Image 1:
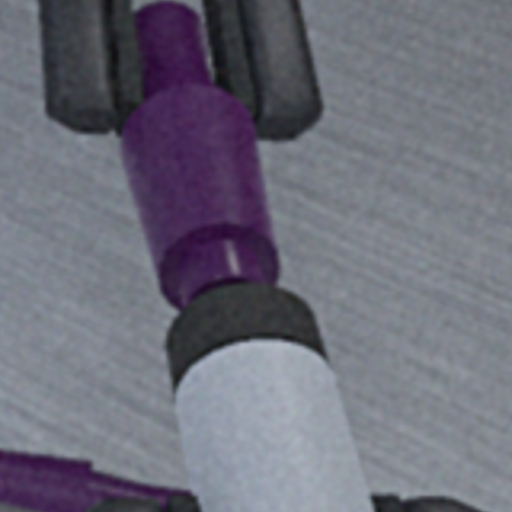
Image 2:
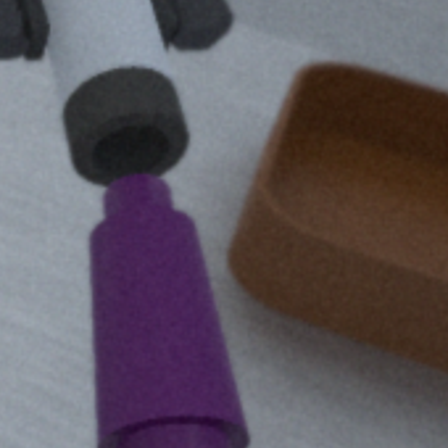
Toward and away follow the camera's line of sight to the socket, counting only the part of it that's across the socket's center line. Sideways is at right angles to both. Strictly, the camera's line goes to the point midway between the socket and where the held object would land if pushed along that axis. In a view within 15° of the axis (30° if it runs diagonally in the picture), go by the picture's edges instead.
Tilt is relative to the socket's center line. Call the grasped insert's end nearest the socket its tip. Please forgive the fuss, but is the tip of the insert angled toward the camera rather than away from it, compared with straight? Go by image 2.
Yes
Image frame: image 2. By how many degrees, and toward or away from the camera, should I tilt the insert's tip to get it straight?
5 degrees, away from the camera.
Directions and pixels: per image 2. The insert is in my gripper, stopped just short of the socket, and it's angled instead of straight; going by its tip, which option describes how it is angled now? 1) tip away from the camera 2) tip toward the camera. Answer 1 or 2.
2
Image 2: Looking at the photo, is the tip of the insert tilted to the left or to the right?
To the right.
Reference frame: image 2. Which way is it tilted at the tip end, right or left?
right
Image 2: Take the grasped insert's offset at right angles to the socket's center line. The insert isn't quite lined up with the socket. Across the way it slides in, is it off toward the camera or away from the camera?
away
